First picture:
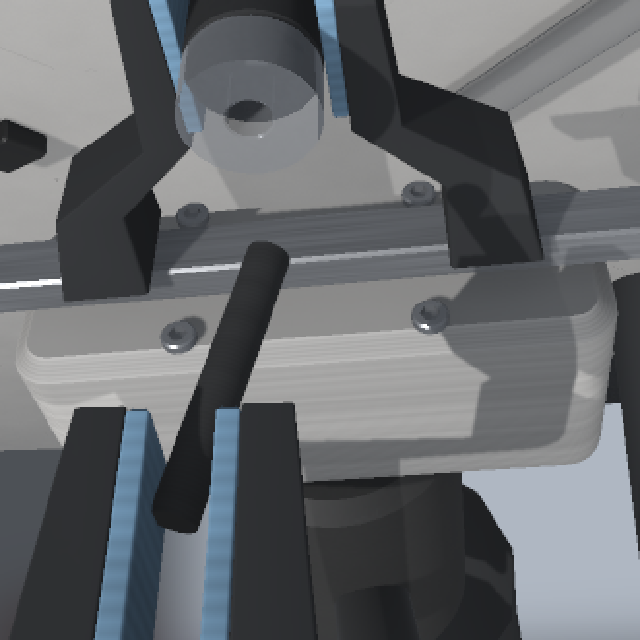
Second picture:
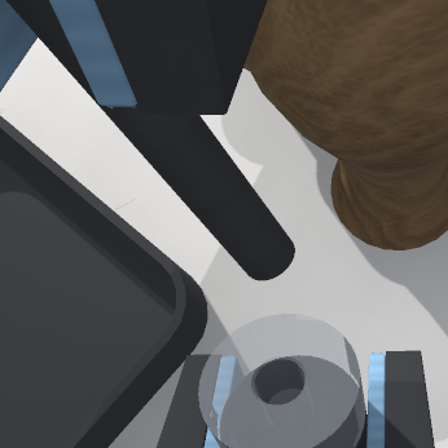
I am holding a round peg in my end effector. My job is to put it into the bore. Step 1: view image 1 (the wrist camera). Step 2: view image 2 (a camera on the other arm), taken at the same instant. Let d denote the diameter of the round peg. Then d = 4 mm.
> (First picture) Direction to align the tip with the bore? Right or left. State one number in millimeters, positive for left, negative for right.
2.5
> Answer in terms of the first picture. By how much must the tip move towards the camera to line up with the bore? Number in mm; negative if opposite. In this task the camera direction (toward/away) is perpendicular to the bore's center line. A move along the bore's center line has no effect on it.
-0.4
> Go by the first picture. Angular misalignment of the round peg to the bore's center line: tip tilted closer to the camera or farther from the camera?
Closer
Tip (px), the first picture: [268, 255]
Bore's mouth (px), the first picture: [249, 119]
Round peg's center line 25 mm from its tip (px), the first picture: [178, 506]
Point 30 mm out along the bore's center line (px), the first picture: [235, 357]
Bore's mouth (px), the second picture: [279, 380]
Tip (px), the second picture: [269, 257]
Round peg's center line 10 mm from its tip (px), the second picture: [196, 166]
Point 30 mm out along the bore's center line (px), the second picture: [193, 139]
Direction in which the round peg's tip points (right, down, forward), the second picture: [0.32, 0.53, 0.78]
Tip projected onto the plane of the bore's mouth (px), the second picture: [305, 381]
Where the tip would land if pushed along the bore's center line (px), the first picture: [274, 118]
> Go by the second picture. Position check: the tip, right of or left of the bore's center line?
Right
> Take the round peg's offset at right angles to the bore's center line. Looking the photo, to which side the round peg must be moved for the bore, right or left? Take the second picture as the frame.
Left
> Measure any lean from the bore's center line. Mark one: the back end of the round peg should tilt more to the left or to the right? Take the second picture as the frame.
right
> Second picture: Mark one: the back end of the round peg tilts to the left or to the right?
left
